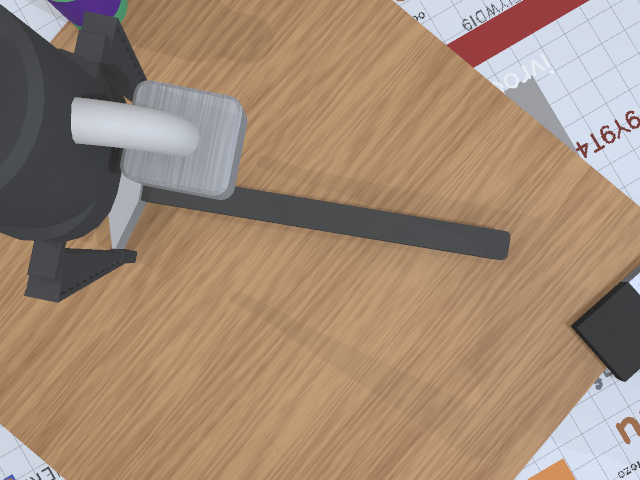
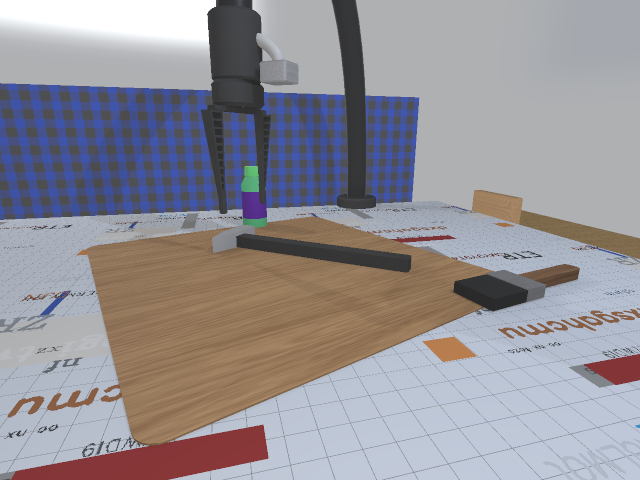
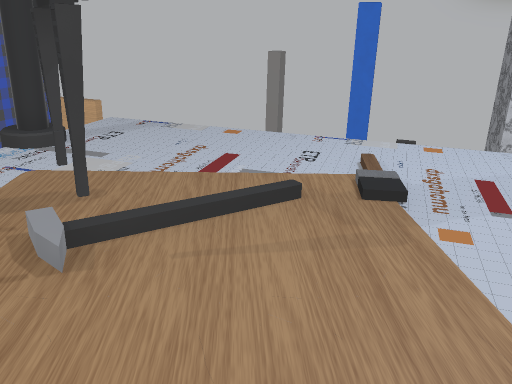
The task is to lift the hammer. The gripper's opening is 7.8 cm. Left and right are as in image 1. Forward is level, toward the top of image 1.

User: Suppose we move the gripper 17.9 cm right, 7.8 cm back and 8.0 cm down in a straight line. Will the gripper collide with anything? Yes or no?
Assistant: Yes
